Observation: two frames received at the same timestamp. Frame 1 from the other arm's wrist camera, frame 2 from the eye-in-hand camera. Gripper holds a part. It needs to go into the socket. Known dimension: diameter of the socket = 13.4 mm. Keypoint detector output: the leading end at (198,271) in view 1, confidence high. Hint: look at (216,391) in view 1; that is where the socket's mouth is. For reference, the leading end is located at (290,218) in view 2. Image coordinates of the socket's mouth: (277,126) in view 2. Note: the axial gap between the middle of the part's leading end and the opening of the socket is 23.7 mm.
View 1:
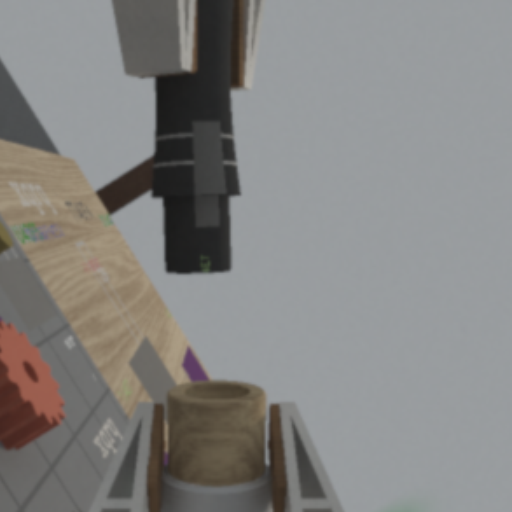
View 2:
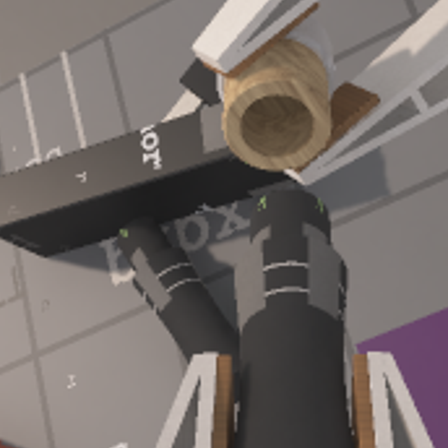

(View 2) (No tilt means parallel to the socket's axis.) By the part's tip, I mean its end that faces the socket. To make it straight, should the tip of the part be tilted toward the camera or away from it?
The tip should be tilted 2° away from the camera.
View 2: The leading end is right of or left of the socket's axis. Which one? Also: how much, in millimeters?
2 mm right
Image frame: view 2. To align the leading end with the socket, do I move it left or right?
Left
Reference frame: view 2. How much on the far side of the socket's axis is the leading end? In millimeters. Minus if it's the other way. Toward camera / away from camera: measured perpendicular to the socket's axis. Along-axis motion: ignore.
3
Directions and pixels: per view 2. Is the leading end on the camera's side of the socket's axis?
No
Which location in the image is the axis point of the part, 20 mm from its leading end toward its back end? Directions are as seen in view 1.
(195,169)
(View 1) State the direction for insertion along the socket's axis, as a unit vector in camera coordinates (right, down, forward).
[0.00, 1.00, 0.08]
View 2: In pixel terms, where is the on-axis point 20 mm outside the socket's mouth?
(279,190)
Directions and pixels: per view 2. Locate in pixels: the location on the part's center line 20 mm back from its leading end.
(291,301)
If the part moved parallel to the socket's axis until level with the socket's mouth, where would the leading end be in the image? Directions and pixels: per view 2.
(286,141)
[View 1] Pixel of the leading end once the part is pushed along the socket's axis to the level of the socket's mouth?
(198,390)
